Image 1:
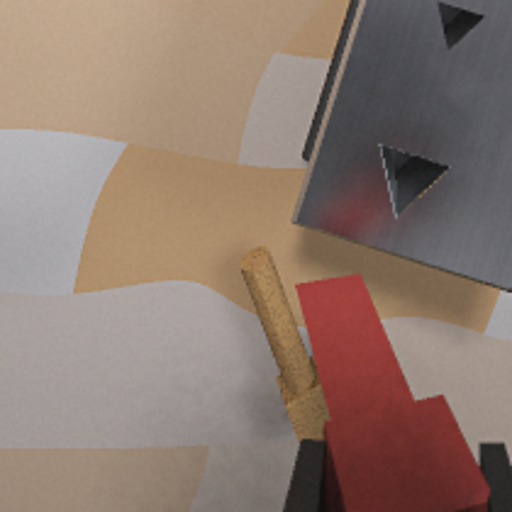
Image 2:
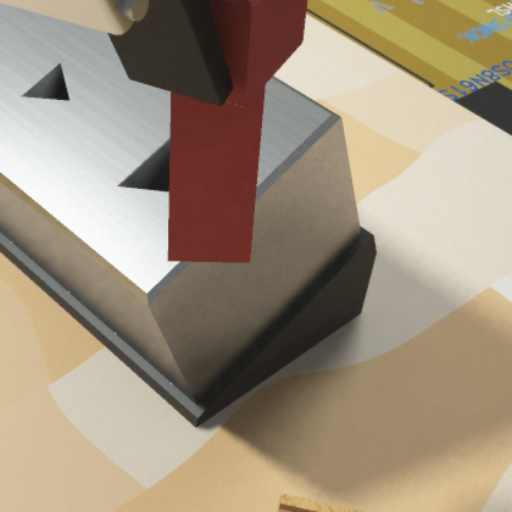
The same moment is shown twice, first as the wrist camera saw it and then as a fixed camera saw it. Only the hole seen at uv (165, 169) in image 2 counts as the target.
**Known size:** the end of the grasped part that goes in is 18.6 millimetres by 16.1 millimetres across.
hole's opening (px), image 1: [409, 176]
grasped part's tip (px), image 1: [327, 297]
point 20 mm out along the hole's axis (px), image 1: [411, 204]
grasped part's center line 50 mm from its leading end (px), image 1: [378, 450]
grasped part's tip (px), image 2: [208, 245]
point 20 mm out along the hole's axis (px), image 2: [146, 123]
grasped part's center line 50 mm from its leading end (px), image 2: [217, 69]
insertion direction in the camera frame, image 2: [0.22, 0.59, 0.77]
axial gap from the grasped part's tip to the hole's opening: 14 mm
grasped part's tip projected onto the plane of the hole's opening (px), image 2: [220, 276]
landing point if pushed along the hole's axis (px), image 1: [332, 270]
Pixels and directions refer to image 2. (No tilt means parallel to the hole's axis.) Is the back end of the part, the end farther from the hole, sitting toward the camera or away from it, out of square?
Away from it
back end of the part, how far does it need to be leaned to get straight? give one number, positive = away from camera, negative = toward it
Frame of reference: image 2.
-8°
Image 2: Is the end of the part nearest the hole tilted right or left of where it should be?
left
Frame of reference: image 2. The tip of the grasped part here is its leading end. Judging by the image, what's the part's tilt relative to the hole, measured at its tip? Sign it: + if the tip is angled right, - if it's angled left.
-16°
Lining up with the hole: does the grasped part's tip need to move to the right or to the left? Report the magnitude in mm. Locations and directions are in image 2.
left, 3 mm
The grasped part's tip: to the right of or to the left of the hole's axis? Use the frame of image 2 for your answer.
right
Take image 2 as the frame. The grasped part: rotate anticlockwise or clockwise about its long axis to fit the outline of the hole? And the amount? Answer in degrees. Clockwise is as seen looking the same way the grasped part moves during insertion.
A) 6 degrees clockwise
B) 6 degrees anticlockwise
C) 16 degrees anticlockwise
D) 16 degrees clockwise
D
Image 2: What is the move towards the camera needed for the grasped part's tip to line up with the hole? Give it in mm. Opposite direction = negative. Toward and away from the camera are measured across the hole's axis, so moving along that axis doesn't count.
-36
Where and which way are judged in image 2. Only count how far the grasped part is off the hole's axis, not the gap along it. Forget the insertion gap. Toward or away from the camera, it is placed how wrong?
Too much toward the camera
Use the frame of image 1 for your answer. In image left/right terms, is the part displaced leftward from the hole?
Yes
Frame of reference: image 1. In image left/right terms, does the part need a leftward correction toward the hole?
No
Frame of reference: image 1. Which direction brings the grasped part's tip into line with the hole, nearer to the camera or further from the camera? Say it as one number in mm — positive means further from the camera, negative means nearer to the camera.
-29
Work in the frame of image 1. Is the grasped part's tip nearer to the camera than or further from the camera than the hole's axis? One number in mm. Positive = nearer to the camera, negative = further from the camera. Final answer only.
-29
